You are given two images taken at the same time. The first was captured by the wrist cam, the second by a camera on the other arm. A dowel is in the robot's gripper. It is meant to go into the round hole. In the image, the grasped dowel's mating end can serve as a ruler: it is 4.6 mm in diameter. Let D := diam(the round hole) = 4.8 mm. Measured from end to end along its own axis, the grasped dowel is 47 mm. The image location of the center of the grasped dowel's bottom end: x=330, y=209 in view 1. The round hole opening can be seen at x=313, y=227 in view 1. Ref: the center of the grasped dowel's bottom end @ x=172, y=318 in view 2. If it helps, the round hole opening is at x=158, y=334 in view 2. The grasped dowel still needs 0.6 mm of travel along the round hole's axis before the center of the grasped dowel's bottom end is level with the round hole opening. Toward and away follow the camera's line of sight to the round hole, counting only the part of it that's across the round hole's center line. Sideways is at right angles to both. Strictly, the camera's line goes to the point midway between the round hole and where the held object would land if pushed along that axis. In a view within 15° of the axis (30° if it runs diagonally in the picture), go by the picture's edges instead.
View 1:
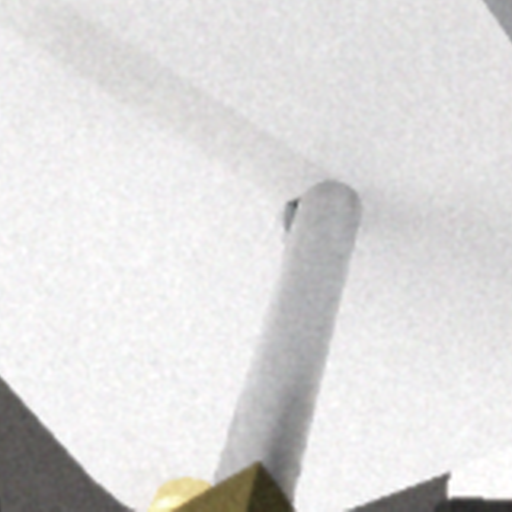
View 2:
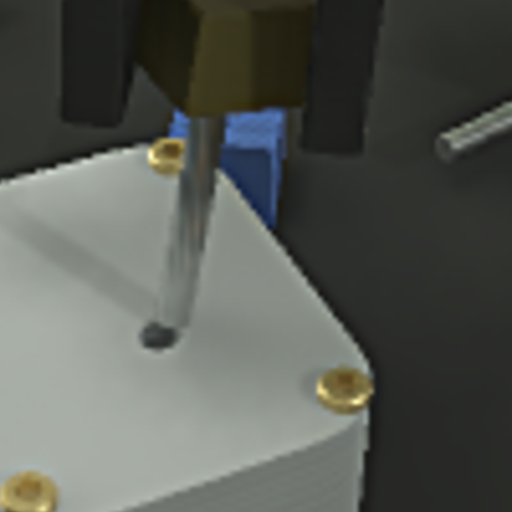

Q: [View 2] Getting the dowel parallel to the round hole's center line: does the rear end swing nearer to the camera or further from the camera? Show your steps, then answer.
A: Tip at x=172, y=318
30 mm back along its center line: x=210, y=109
If it were straight, that would be at x=172, y=129
The difference has a component of 23.6 px further from the camera
At about 5.25 px/mm, that's 23.6 / 5.25 = 4.5 mm
Its rear end leans asin(4.5 / 30) = 9° that way, so its tip points nearer to the camera
Answer: Nearer

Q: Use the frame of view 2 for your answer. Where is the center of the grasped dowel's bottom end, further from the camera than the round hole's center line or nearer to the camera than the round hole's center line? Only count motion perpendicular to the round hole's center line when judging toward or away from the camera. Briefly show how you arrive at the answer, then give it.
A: View 2: tip at x=172, y=318, round hole at x=158, y=334
View 1: tip at x=330, y=209, round hole at x=313, y=227
Let g be the gap along the axis, d the offset away from view 2's camera, and s the offset to the right in view 2
s ≈ 1.8 mm
In view 2 it looks 2.0 mm out along the axis: 0.72 g + 0.7 d = 2.0
In view 1 it looks -1.4 mm out along the axis: 0.74 g - 0.6 d - 0.3 s = -1.4
Solving: g = 0.6 mm, d = 2.2 mm
Answer: Further

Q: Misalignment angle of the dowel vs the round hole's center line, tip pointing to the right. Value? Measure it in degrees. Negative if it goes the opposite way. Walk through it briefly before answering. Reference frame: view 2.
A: Tip at x=172, y=318
30 mm back along its center line: x=210, y=109
If it were straight, that would be at x=172, y=129
The difference has a component of 38.3 px to the right
At about 8.63 px/mm, that's 38.3 / 8.63 = 4.4 mm
Its rear end leans asin(4.4 / 30) = 8° that way, so its tip points to the left
Answer: -8

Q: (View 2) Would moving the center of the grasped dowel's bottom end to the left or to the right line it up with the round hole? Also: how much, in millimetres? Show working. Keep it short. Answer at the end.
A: Tip at x=172, y=318, round hole at x=158, y=334
Gap along the axis ≈ 0.6 mm
Pushed straight in, it lands at x=172, y=322
Its miss has a component of 14.6 px to the right
Scale that way ≈ 8.02 px/mm
Offset = 14.6 / 8.02 = 1.8 mm
Answer: Left, 1.8 mm
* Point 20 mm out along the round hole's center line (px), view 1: x=208, y=493
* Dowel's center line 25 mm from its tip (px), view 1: x=250, y=501
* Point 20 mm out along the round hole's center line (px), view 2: x=157, y=212
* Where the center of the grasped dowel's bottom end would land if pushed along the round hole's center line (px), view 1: x=332, y=203

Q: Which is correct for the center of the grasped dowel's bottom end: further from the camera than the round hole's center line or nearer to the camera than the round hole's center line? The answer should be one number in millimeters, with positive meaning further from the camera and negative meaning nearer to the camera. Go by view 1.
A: -2.8

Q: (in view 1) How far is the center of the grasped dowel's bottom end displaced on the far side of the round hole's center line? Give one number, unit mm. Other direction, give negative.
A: -2.8

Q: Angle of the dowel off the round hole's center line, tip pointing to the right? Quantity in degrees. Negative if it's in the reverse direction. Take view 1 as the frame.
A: -4

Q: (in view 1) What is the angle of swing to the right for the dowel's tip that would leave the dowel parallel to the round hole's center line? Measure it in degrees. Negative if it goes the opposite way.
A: +4
